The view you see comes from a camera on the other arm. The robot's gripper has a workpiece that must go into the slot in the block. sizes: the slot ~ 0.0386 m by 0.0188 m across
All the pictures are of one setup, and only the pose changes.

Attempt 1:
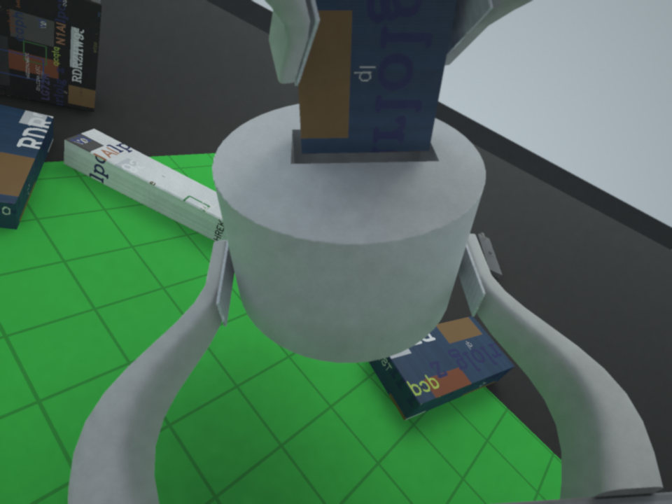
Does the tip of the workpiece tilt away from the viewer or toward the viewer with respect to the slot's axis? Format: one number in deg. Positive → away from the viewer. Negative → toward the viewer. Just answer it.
0

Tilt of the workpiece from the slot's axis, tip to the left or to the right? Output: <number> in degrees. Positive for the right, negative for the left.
0

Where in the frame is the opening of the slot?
(362, 144)

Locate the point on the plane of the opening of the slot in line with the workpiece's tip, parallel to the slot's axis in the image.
(362, 144)

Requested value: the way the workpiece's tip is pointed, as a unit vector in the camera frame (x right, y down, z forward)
[-0.02, 0.73, 0.69]

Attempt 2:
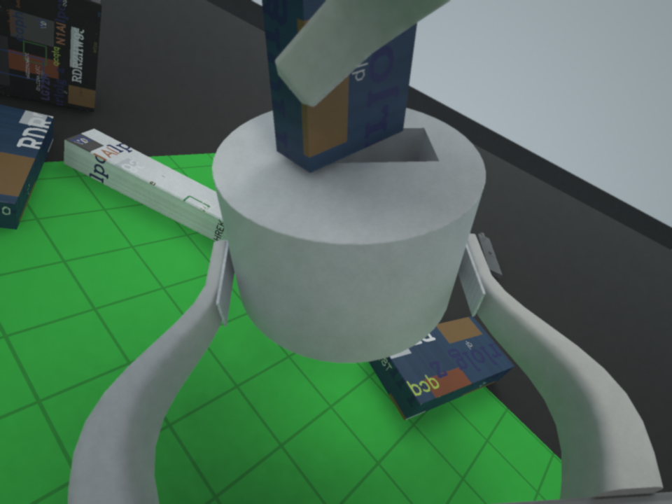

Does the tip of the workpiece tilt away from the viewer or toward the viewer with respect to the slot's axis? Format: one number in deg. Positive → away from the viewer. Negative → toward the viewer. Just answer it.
0

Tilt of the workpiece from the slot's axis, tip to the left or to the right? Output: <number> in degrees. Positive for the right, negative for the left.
0

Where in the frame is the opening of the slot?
(362, 144)

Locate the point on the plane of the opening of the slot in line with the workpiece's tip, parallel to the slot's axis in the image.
(342, 148)

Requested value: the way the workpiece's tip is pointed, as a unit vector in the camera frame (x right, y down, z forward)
[-0.02, 0.73, 0.69]

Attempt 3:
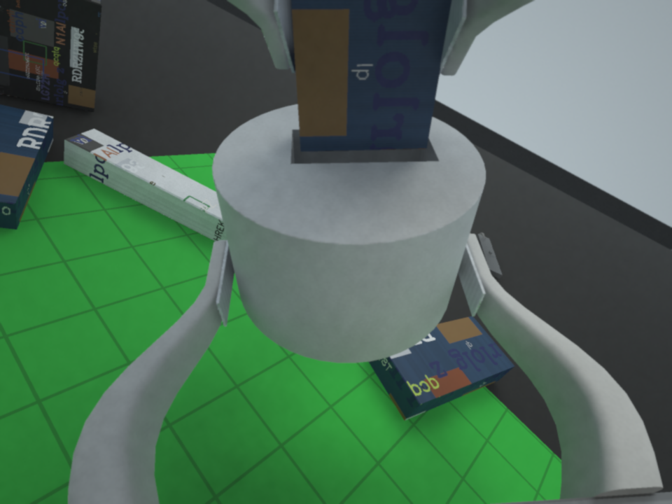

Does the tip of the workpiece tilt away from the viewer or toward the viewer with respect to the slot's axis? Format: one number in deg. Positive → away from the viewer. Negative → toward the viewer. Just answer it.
0

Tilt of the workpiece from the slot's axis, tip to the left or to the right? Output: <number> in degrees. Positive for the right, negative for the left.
0

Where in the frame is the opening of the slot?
(362, 144)

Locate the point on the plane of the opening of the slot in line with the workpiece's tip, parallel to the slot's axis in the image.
(361, 142)

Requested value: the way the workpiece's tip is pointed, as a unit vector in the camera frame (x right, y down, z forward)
[-0.01, 0.73, 0.68]

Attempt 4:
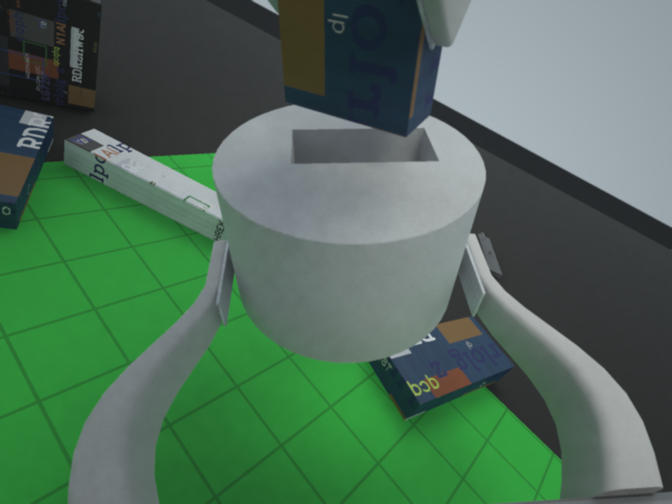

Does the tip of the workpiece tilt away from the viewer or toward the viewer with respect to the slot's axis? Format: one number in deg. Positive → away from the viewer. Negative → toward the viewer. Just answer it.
0

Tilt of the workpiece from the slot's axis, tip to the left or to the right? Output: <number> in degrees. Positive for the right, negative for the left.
0

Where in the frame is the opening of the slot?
(362, 144)

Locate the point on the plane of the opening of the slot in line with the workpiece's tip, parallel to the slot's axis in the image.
(354, 153)

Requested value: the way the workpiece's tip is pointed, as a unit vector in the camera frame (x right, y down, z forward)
[-0.02, 0.73, 0.69]

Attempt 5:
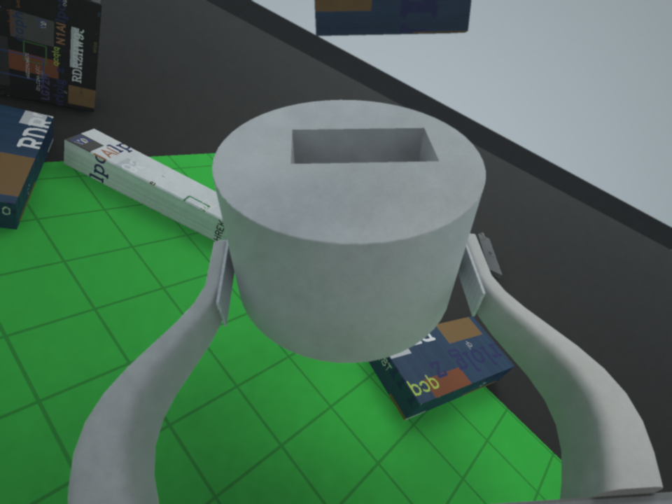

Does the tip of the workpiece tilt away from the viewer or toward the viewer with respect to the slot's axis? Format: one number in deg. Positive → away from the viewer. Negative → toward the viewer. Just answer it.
-16

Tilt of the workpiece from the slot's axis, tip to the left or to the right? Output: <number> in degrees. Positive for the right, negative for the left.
+3

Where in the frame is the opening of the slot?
(362, 144)

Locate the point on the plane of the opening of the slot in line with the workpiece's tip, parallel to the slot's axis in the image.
(378, 141)

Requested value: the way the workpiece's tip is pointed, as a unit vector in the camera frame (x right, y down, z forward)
[0.02, 0.89, 0.46]

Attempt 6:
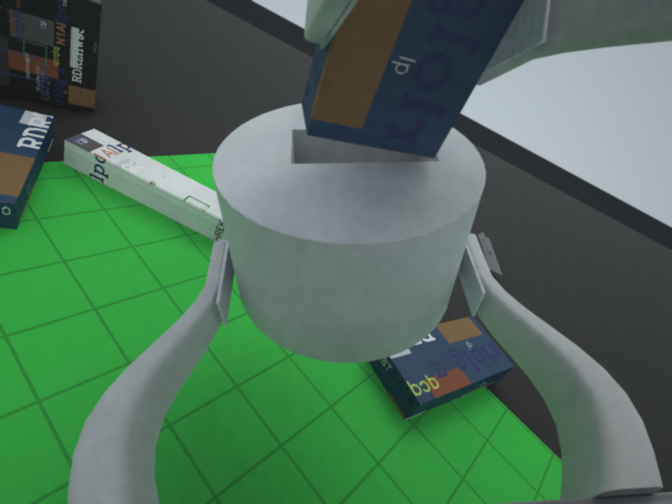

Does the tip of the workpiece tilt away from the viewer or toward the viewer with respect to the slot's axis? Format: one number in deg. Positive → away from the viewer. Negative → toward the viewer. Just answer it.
+3

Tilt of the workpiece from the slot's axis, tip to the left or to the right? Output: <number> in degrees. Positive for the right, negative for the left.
-17

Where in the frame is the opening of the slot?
(362, 144)

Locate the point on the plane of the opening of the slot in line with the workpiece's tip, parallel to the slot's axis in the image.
(366, 157)

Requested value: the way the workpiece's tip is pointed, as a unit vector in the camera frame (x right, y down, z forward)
[-0.30, 0.65, 0.70]
